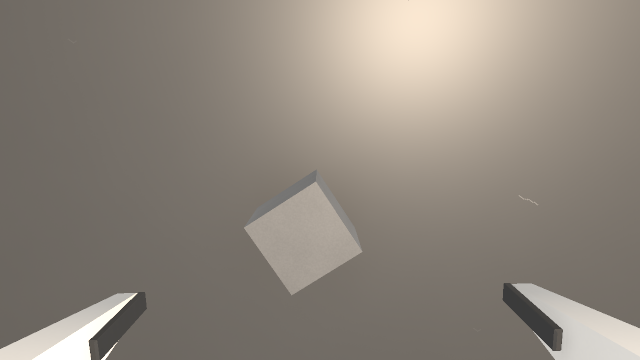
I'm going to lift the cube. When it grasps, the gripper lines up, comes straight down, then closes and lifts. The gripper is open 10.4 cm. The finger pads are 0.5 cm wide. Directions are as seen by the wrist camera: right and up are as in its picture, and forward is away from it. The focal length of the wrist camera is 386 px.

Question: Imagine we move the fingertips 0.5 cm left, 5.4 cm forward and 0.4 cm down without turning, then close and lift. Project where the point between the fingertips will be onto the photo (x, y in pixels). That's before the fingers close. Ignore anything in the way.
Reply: [310, 266]

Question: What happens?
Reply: It slips out as the fingers close.

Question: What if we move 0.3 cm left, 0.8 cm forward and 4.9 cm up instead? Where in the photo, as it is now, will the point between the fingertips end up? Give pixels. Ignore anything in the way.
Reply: [313, 130]
